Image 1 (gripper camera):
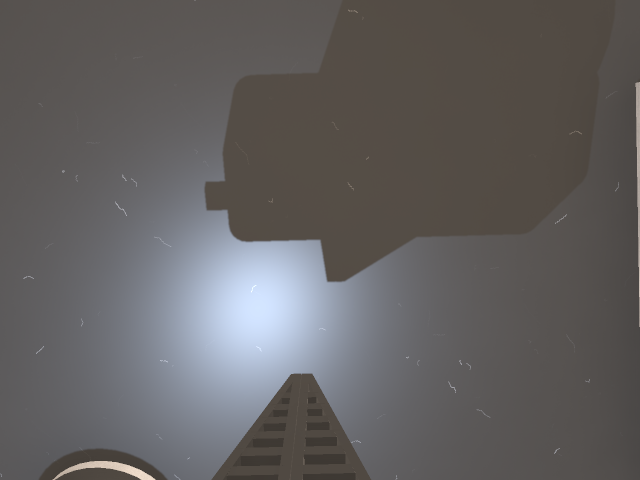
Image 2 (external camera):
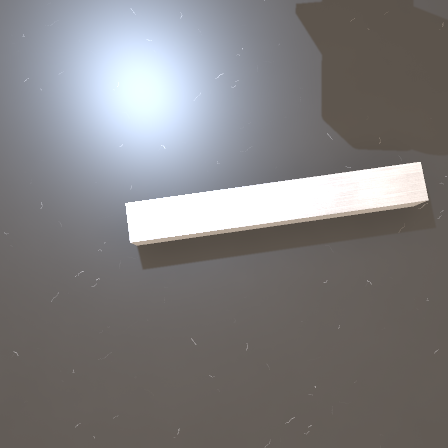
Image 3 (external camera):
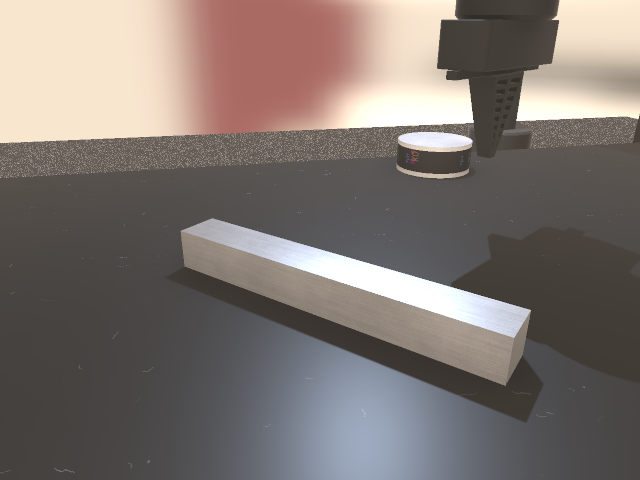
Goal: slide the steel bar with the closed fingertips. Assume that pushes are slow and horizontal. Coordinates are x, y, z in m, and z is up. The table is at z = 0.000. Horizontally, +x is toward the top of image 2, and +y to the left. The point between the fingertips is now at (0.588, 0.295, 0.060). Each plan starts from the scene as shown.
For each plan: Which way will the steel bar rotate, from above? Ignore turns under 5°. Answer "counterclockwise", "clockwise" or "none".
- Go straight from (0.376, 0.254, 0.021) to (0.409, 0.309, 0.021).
counterclockwise
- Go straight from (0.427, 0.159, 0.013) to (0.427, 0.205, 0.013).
none
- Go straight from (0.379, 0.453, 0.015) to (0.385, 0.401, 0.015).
none
